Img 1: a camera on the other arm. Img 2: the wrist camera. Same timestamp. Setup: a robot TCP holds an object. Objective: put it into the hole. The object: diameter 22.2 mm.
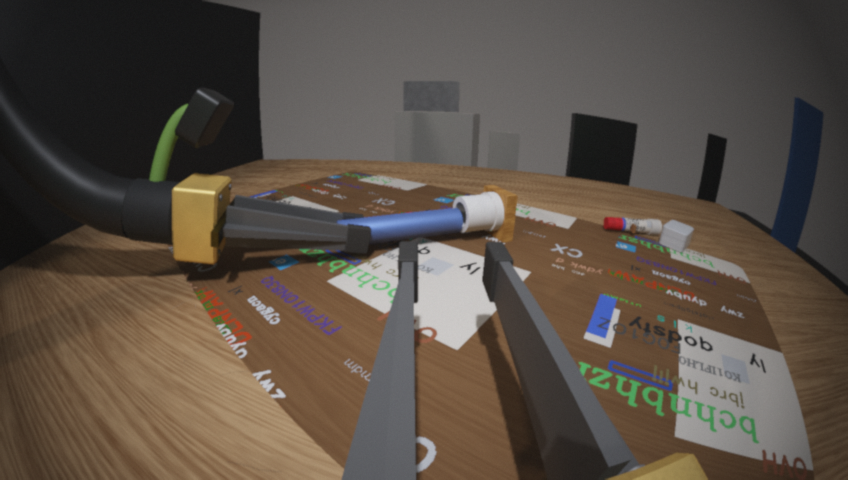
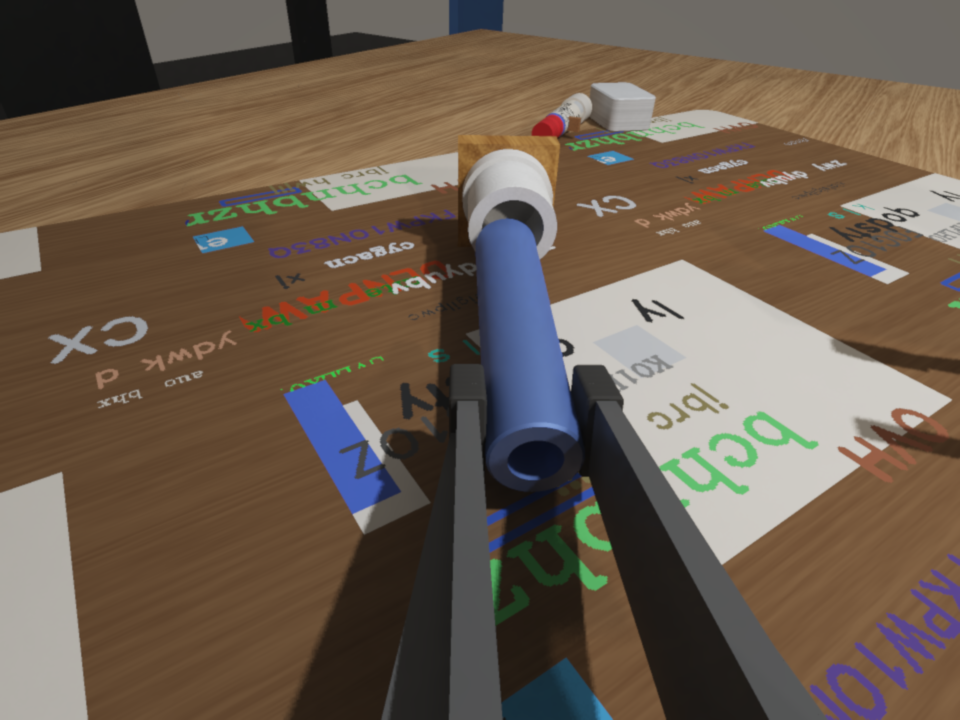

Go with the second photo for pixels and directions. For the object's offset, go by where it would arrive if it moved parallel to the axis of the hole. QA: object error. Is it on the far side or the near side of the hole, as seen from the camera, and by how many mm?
Far side, 5.4 mm
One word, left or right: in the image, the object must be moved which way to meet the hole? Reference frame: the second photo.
right
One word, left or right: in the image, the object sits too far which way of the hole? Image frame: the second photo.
left
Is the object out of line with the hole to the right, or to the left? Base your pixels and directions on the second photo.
left
